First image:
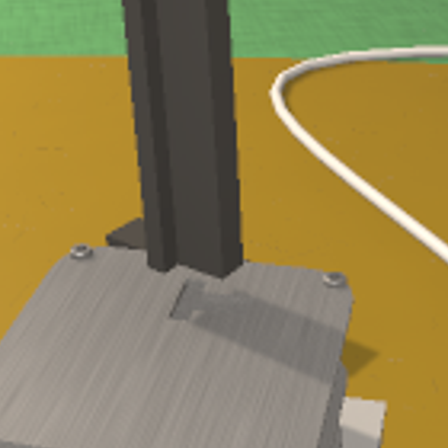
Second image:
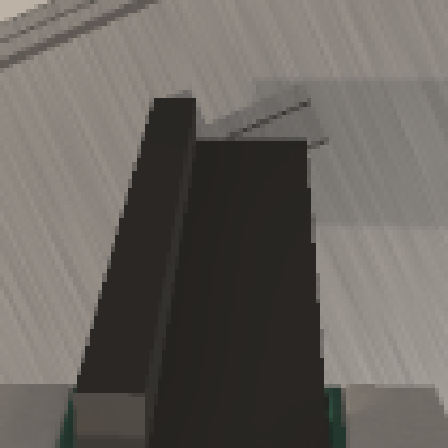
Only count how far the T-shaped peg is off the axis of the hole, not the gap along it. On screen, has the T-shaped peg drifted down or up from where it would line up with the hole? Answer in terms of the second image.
Down
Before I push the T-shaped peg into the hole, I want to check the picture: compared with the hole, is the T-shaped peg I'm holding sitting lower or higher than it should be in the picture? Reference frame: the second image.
lower
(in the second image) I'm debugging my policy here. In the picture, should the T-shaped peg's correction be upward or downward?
Upward
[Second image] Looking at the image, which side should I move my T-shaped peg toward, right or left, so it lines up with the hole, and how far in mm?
Right, 2.5 mm
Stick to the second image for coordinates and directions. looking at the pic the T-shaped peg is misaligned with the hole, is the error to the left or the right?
to the left
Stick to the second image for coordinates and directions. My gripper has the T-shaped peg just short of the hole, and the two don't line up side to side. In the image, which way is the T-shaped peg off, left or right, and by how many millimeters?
Left, 2.5 mm
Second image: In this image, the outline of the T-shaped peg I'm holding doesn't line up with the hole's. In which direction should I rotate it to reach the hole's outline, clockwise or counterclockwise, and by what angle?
Counterclockwise, 24°.
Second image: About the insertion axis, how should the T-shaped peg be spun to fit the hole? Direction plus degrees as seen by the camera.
CCW 24°
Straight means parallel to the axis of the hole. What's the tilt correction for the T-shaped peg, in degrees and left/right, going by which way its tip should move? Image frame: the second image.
2° left
